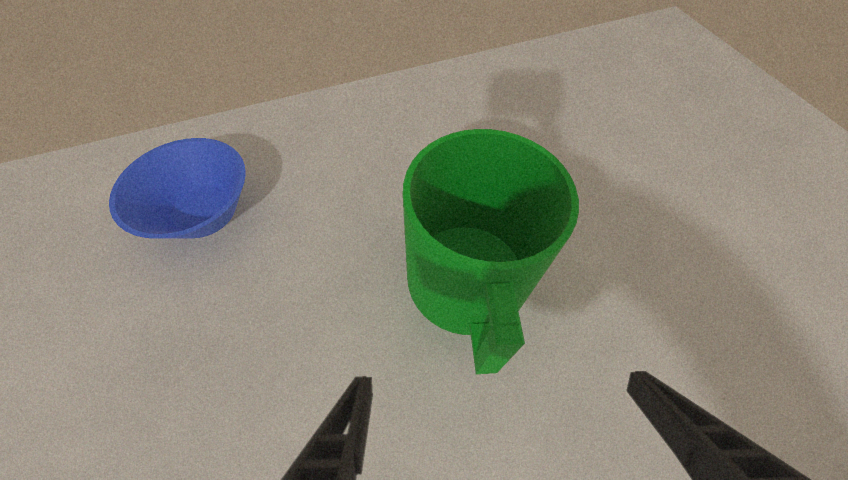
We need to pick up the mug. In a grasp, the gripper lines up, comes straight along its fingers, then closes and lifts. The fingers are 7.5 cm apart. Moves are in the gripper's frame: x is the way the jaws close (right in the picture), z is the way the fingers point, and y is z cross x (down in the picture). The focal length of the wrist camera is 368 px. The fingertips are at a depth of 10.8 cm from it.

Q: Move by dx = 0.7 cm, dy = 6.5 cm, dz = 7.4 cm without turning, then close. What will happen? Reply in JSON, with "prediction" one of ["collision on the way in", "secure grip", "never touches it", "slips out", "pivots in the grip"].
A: {"prediction": "never touches it"}

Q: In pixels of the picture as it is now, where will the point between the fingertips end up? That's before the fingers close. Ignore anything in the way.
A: [475, 385]

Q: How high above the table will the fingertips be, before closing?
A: 2.3 cm
